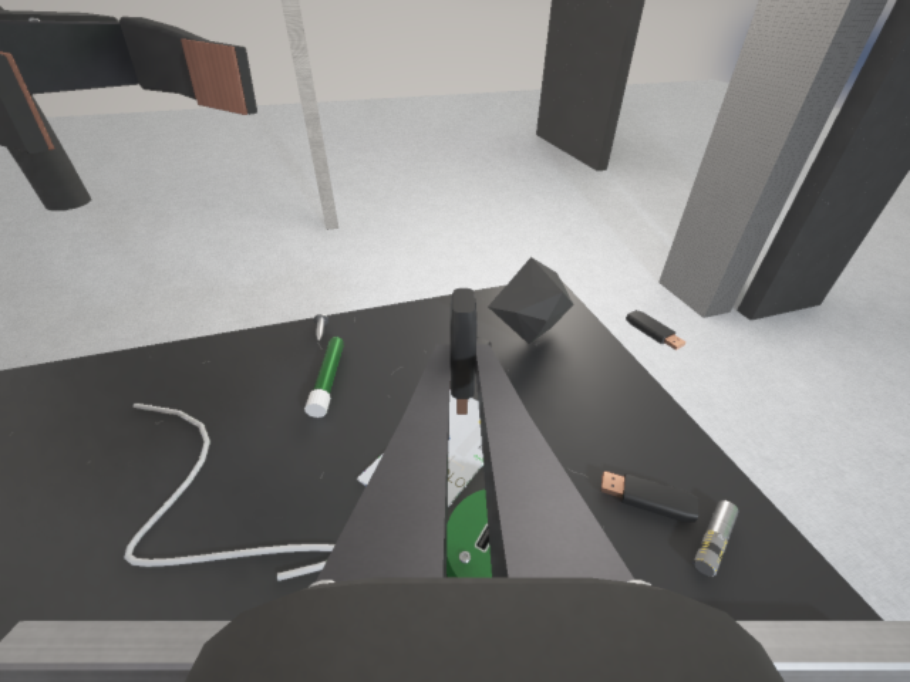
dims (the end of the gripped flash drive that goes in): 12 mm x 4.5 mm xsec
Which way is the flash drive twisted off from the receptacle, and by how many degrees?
Counterclockwise, 32°

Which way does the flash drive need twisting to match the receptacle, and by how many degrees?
Clockwise, 32°

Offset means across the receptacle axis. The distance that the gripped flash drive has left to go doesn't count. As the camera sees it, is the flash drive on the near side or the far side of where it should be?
the far side

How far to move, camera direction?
15.9 mm toward the camera.

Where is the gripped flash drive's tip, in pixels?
(461, 403)

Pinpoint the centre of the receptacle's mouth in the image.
(486, 537)

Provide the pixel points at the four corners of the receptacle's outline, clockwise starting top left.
(487, 524), (496, 529), (484, 551), (475, 545)

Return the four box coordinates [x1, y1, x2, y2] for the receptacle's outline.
[475, 524, 496, 551]

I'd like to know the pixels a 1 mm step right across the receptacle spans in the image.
2.0

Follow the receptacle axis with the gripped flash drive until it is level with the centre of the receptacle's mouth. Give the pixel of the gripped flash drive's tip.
(459, 505)
